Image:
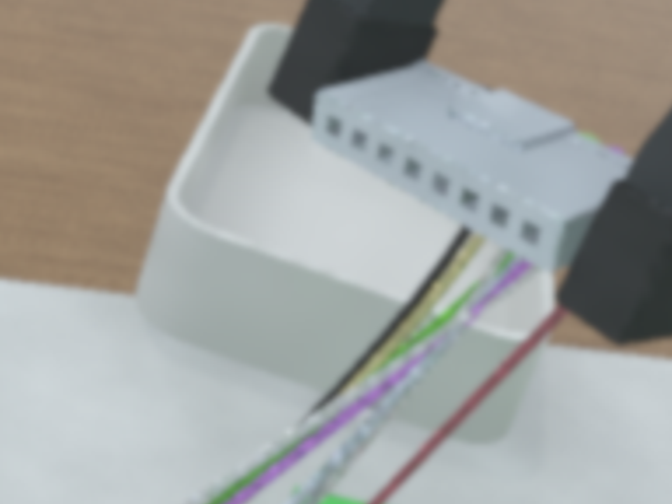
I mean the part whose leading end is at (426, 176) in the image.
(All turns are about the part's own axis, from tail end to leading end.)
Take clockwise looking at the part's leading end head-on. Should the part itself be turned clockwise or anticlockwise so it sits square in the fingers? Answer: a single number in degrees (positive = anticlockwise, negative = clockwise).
-7

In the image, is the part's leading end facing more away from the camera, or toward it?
Toward
